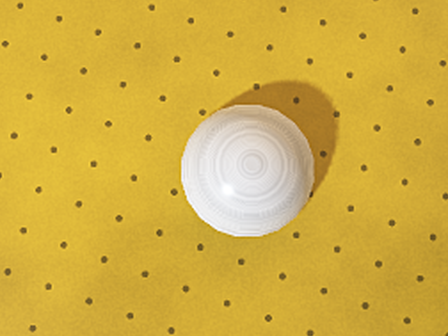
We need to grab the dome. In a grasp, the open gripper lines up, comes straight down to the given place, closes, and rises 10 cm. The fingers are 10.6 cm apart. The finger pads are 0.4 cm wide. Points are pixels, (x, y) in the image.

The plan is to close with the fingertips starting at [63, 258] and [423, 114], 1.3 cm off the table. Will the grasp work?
No.
